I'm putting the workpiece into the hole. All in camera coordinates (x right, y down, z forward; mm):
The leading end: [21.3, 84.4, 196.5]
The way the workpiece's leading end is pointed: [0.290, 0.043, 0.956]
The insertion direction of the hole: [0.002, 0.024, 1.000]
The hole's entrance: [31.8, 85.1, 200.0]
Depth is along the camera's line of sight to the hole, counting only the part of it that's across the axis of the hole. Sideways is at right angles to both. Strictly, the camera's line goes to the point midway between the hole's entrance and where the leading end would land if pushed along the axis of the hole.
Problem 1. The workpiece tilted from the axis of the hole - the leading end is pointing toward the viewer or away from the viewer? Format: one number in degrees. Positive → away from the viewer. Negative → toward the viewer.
+6
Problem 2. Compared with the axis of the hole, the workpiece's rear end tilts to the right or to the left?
Left
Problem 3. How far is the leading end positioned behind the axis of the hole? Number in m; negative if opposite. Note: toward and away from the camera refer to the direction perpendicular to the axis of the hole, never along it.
-0.004
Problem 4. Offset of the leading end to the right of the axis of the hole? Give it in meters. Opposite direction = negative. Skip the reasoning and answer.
-0.010
